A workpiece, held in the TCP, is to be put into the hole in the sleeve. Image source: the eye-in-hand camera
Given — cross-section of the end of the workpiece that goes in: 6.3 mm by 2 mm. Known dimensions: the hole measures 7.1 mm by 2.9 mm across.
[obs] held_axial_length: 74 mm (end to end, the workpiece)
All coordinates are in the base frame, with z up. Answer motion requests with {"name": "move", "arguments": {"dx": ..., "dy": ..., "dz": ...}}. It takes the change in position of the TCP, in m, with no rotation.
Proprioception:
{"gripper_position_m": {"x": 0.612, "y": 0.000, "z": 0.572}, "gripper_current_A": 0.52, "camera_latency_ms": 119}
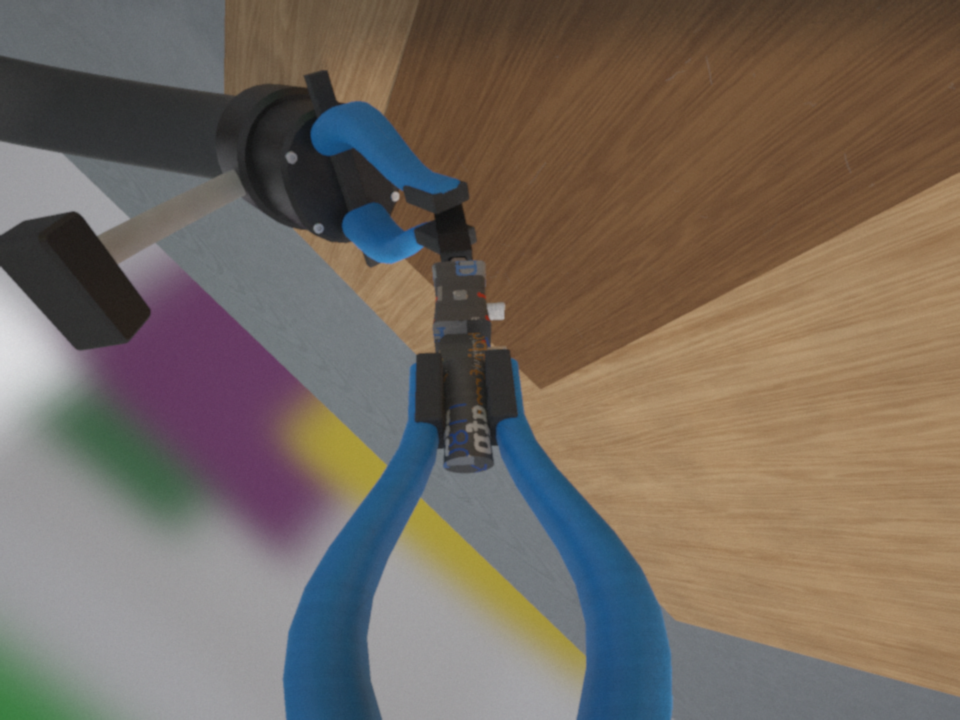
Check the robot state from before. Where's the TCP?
{"x": 0.612, "y": 0.000, "z": 0.572}

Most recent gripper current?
0.52 A

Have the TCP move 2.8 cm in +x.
{"name": "move", "arguments": {"dx": 0.028, "dy": 0.000, "dz": 0.000}}
